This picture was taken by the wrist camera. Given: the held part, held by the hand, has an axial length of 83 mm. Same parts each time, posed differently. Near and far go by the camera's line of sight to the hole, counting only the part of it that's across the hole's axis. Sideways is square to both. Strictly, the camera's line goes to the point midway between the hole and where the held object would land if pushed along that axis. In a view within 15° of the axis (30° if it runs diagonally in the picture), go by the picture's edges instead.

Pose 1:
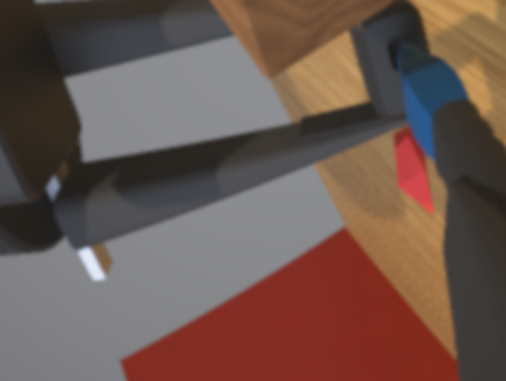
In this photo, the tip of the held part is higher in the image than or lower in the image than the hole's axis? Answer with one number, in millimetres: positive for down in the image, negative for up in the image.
0
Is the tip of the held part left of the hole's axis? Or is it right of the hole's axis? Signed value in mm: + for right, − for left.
0
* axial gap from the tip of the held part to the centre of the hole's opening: 4 mm

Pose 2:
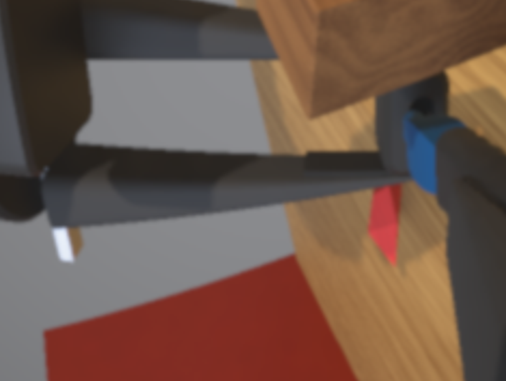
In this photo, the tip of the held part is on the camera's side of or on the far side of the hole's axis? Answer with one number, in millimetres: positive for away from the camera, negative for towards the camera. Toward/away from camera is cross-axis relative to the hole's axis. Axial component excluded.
1
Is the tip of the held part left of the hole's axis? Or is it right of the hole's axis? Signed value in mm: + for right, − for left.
-4
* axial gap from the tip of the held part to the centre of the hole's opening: 2 mm

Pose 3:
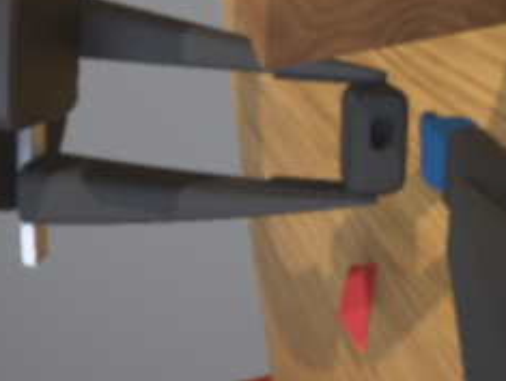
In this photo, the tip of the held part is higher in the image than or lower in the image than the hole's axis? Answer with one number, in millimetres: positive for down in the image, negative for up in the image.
-4
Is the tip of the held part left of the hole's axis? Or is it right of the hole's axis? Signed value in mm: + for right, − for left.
11
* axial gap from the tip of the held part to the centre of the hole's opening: 12 mm

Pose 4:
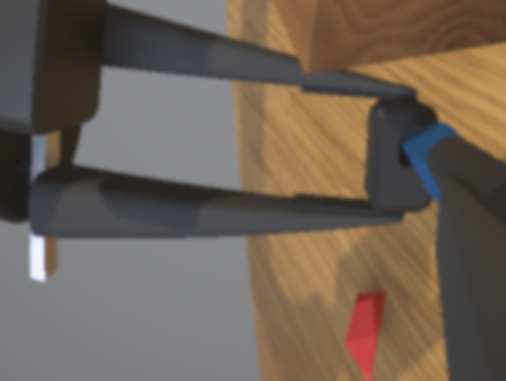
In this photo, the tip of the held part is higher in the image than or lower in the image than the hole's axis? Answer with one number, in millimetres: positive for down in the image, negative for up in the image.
-4
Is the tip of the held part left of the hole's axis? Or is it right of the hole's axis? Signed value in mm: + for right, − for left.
0
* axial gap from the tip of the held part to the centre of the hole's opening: 8 mm

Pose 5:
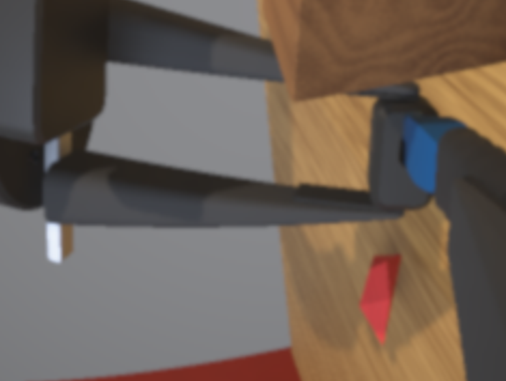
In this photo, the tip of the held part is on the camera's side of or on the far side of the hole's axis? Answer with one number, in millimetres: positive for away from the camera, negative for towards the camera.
-8
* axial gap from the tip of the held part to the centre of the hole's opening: 7 mm

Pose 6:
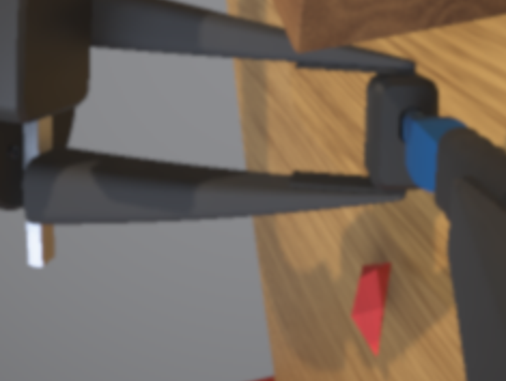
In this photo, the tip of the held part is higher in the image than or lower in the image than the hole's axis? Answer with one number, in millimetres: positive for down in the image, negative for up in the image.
0
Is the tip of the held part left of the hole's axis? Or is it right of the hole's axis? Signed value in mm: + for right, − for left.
0
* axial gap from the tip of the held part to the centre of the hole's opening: 3 mm
